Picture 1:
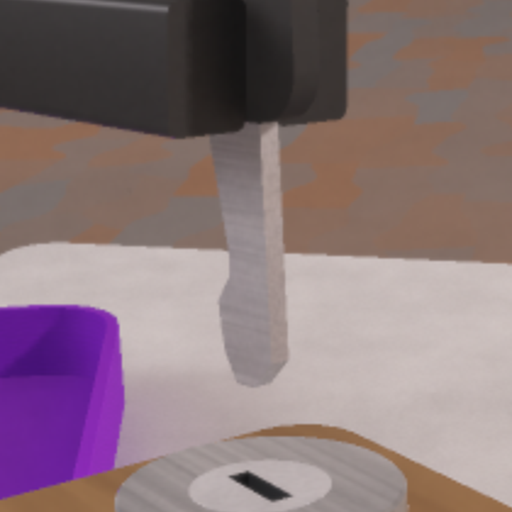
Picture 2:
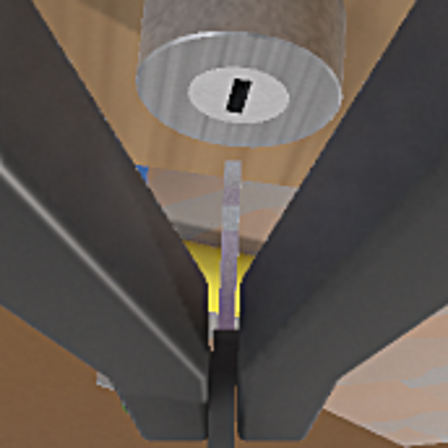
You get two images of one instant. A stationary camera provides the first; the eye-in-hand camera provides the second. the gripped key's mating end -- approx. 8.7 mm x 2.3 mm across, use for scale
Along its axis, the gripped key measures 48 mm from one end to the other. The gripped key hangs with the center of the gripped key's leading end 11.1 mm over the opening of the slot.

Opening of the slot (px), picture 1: (260, 486)
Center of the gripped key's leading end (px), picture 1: (253, 383)
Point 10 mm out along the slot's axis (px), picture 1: (254, 393)
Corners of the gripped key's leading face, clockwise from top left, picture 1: (237, 383), (254, 378), (270, 383), (253, 388)
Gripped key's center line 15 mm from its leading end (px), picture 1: (246, 238)
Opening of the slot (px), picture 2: (238, 96)
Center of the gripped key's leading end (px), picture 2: (233, 165)
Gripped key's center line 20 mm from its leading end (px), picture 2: (227, 295)
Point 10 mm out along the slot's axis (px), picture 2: (233, 158)
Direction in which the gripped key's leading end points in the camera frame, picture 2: [0.04, -0.96, 0.27]
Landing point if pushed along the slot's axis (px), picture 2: (238, 96)
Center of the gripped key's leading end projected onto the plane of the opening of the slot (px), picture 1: (260, 486)
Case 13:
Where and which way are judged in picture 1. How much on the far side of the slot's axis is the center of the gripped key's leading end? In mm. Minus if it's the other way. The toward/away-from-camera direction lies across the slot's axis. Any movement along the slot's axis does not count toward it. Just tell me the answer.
0.0
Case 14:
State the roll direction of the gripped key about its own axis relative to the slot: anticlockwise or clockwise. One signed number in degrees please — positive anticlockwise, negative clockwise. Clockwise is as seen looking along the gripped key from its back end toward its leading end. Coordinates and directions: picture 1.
8
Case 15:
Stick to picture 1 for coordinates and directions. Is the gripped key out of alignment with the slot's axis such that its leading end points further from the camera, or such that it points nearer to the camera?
Nearer
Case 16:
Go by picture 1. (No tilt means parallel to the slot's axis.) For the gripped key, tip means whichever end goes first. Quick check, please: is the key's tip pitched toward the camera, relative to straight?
Yes
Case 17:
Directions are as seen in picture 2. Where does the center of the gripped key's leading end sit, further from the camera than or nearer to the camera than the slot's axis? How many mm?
0.0 mm
